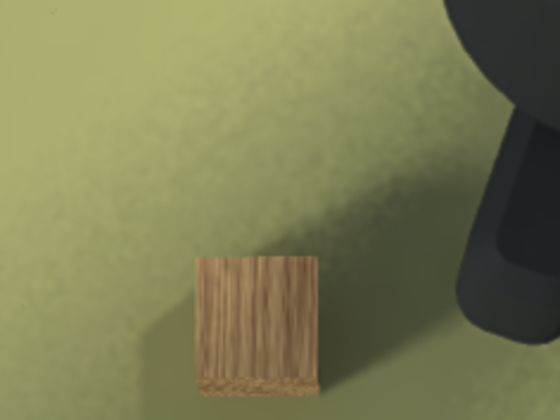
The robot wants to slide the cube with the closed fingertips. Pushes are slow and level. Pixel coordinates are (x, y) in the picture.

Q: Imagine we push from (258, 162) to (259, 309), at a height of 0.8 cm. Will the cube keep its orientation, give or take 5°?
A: Yes.
